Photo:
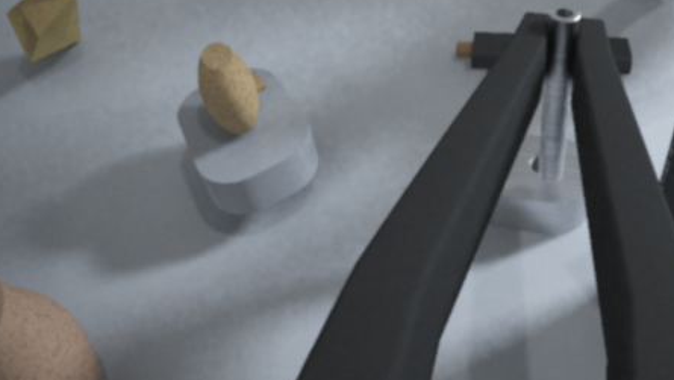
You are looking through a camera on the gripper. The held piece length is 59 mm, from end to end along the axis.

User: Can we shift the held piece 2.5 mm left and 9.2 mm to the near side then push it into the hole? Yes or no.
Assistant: No. That move goes the wrong way. Move the held piece 2.5 mm left and 9.2 mm to the far side. Then slide it straight in.
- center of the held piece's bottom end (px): (550, 173)
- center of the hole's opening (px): (543, 163)
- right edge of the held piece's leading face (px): (562, 174)
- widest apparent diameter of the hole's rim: 24 px
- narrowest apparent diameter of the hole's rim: 17 px
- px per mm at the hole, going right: 3.0
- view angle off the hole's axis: 44°
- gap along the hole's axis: 5.5 mm
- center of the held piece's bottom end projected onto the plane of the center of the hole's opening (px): (549, 184)
